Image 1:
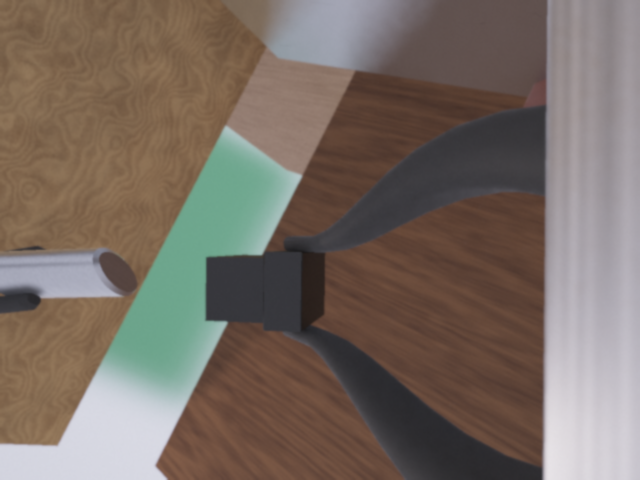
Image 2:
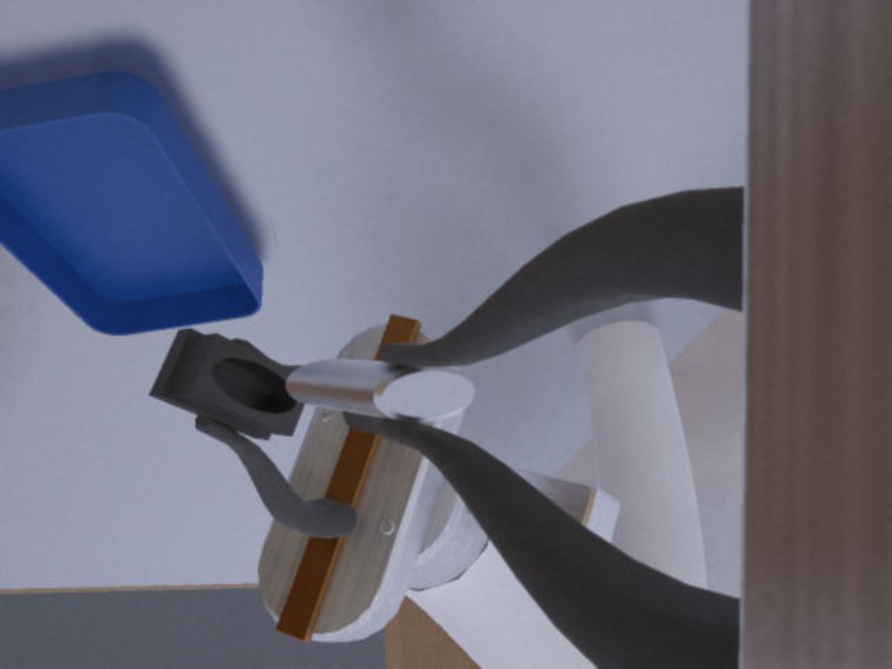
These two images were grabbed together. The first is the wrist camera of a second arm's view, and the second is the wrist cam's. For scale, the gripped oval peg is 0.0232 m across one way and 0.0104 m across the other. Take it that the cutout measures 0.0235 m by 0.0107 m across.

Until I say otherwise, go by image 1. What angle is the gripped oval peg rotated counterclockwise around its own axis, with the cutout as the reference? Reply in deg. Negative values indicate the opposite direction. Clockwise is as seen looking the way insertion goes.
25
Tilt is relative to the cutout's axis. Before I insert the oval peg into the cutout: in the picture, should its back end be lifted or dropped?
Lifted
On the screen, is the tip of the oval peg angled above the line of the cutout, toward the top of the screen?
Yes
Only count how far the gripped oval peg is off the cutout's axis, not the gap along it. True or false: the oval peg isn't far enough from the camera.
True
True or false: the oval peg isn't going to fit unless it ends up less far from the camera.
False
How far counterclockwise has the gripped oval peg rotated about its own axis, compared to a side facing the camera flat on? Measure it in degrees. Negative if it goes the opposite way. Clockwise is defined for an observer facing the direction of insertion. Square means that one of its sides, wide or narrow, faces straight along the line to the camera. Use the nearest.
23
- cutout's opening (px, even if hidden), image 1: (226, 284)
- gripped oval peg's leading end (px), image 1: (119, 272)
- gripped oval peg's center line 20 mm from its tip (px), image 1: (52, 274)
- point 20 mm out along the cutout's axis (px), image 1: (156, 282)
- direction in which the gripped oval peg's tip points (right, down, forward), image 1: [0.99, -0.04, -0.16]
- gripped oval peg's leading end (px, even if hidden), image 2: (332, 382)
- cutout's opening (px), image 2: (255, 386)
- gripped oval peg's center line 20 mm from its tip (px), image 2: (384, 388)
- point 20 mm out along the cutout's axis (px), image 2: (294, 387)
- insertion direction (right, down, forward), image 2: [-0.62, 0.04, 0.78]
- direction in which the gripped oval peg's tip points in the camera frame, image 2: [-0.62, -0.01, 0.78]
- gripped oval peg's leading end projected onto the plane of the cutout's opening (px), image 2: (272, 382)
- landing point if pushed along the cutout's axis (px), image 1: (221, 275)
